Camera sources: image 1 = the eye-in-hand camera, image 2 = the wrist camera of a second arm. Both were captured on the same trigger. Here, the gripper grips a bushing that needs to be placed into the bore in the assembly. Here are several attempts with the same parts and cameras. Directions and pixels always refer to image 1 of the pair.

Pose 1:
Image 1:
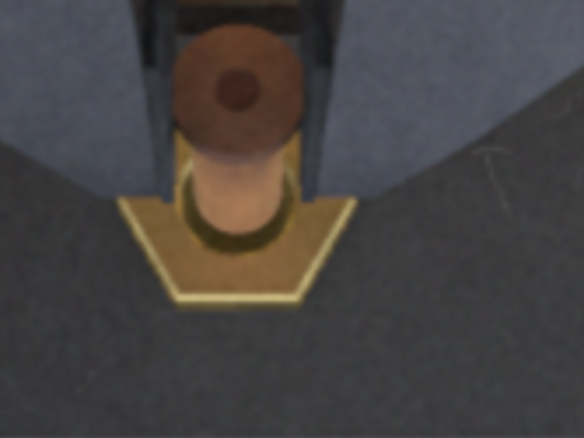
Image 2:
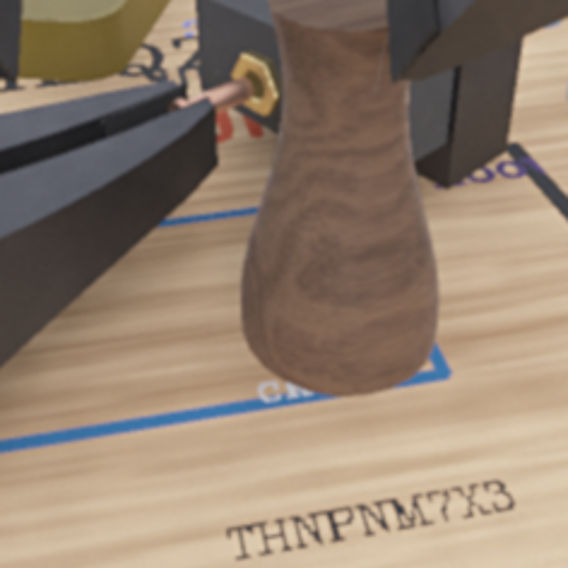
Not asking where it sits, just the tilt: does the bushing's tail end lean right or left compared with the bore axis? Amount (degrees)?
0 deg

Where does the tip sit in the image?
[237, 191]

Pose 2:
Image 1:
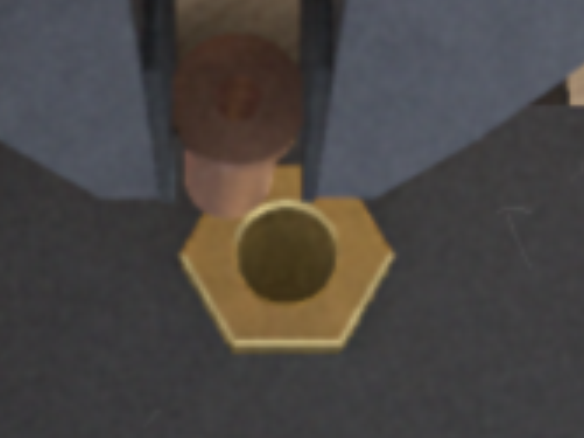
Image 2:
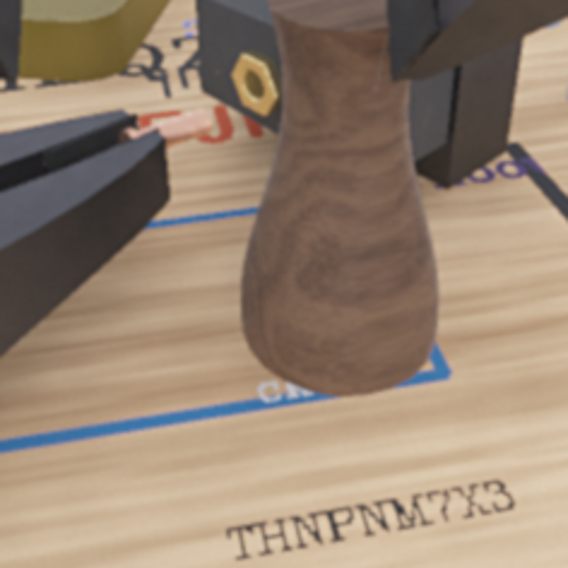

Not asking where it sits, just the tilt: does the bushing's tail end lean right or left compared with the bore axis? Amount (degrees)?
right, 2 deg

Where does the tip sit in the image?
[228, 176]

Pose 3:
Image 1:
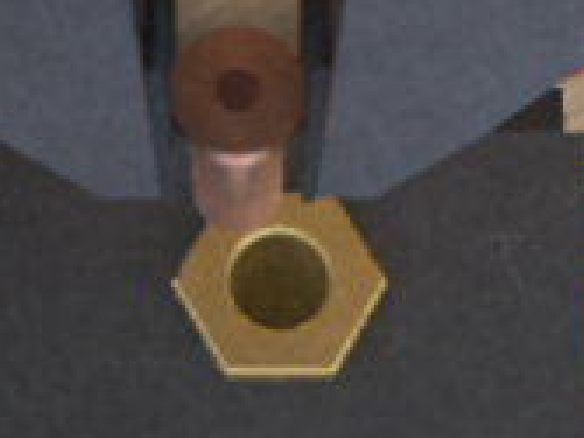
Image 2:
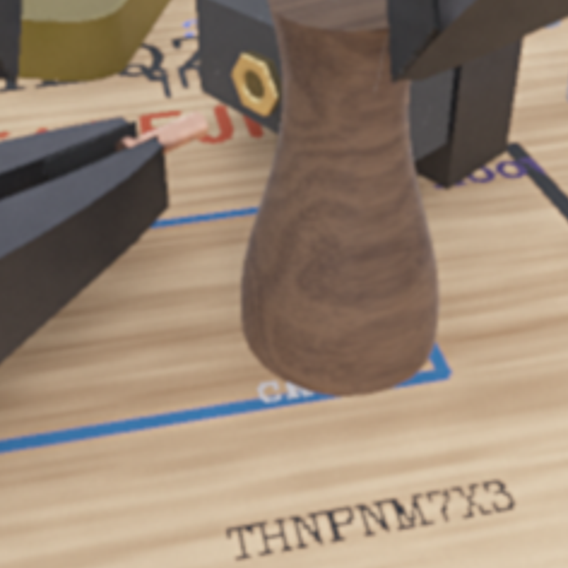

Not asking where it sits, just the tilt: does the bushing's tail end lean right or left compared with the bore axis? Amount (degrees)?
0 deg

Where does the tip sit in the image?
[237, 191]
